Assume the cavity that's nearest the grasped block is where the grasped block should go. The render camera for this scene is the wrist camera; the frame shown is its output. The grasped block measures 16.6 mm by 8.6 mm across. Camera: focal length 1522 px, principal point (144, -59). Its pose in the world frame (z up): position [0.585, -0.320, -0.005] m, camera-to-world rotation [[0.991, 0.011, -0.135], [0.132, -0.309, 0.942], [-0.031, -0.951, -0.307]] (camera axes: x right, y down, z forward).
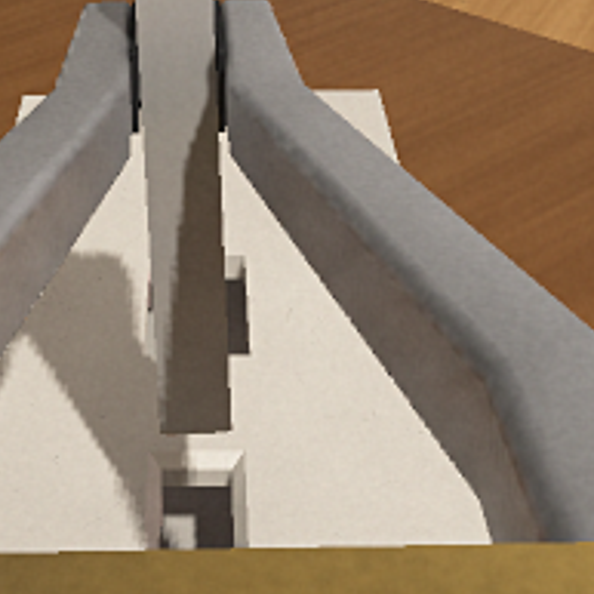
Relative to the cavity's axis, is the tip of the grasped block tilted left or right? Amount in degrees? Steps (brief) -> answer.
Tip at (194, 399)
50 mm back along its center line: (175, 19)
If it were straight, that would be at (186, 25)
The difference has a component of 10.1 px left
At about 8.66 px/mm, that's 10.1 / 8.66 = 1.2 mm
Its top leans asin(1.2 / 50) = 1° that way, so its tip points right
Final answer: 1 degree right

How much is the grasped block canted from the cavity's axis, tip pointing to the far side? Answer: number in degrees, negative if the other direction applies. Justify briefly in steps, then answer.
Tip at (194, 399)
50 mm back along its center line: (175, 19)
If it were straight, that would be at (186, 25)
The difference has a component of 6.6 px to the far side
At about 3.11 px/mm, that's 6.6 / 3.11 = 2.1 mm
Its top leans asin(2.1 / 50) = 2° that way, so its tip points to the near side
Final answer: -2

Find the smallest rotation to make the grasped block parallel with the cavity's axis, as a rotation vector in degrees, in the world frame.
[2, 2, 0]

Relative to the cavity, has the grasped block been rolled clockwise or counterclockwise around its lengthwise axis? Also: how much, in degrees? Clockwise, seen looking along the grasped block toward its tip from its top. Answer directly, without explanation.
1 degree counterclockwise

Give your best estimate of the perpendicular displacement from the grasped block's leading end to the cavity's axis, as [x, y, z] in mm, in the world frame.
[-0.1, 0.0, 0.0]

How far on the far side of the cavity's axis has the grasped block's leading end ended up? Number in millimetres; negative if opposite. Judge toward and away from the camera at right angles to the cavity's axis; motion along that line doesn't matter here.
0.0

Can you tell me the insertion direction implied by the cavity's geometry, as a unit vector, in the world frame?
[0.00, 0.00, -1.00]
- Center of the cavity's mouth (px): (196, 501)
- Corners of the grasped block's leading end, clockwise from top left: (167, 368), (220, 366), (224, 432), (167, 435)
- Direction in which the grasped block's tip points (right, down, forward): [0.05, 0.96, 0.27]
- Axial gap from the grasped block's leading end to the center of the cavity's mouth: 15.1 mm
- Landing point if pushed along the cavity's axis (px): (197, 501)
